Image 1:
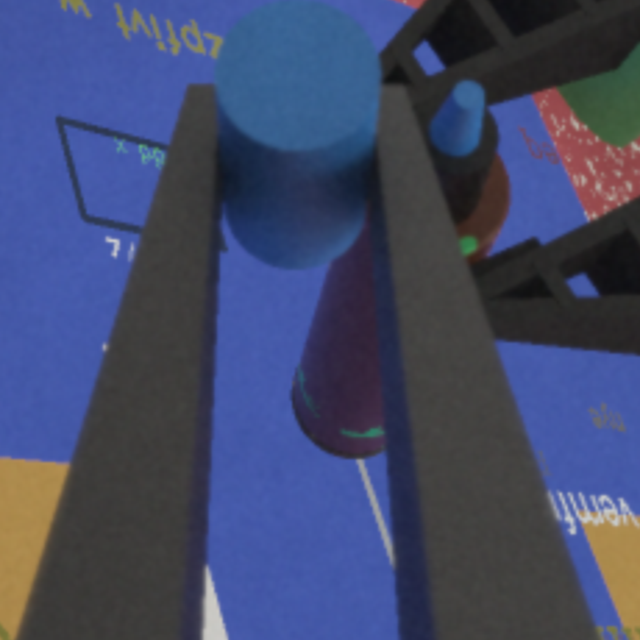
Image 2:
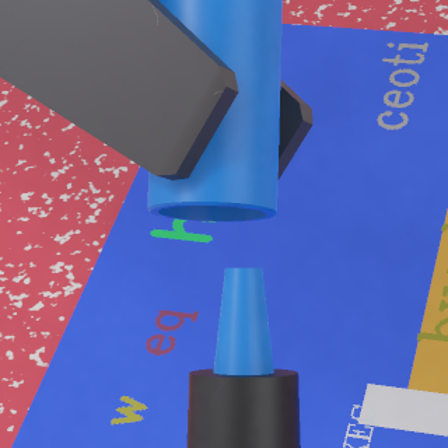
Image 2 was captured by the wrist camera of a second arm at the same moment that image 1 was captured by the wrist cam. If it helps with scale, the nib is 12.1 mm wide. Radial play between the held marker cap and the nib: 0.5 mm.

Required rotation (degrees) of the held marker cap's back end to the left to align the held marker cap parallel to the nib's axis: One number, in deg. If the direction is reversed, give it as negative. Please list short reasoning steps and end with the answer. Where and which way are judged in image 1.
Leading end at [295, 200]
30 mm back along its center line: [297, 81]
If it were straight, that would be at [325, 74]
The difference has a component of 24.2 px to the left
At about 10.66 px/mm, that's 24.2 / 10.66 = 2.3 mm
Its back end leans asin(2.3 / 30) = 4° that way, so its leading end points to the right
So: -4
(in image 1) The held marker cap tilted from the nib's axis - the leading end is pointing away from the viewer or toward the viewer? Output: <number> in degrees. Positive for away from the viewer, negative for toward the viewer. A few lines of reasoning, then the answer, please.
Leading end at [295, 200]
30 mm back along its center line: [297, 81]
If it were straight, that would be at [325, 74]
The difference has a component of 14.5 px toward the viewer
At about 9.55 px/mm, that's 14.5 / 9.55 = 1.5 mm
Its back end leans asin(1.5 / 30) = 3° that way, so its leading end points away from the viewer
So: 3
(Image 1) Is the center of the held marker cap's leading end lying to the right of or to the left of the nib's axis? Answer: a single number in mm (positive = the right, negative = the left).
-14.8
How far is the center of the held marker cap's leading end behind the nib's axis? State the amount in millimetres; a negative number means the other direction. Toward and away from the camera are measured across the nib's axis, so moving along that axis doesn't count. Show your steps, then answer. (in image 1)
Image 1: leading end at [295, 200], nib at [469, 95]
Image 2: leading end at [212, 213], nib at [243, 267]
Let g be the gap along the axis, d the offset away from image 1's camera, and s the offset to the right in image 1
s ≈ -14.8 mm
In image 1 it looks -17.6 mm out along the axis: 0.47 g + 0.88 d + 0.06 s = -17.6
In image 2 it looks 6.4 mm out along the axis: 1.0 g = 6.4
Solving: g = 6.4 mm, d = -22.4 mm
So: -22.4
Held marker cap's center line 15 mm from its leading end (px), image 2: [215, 84]
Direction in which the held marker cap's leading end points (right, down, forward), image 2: [-0.02, 0.99, 0.11]
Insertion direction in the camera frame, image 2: [0.00, 0.98, 0.20]
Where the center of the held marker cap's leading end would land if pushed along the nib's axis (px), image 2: [212, 267]
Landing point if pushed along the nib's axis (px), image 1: [289, 223]
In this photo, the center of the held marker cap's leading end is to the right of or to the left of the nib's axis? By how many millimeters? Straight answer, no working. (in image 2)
3.4 mm left
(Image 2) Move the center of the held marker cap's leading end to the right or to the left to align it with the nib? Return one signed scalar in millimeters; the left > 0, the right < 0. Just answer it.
-3.4
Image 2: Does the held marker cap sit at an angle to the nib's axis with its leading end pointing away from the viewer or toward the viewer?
Toward
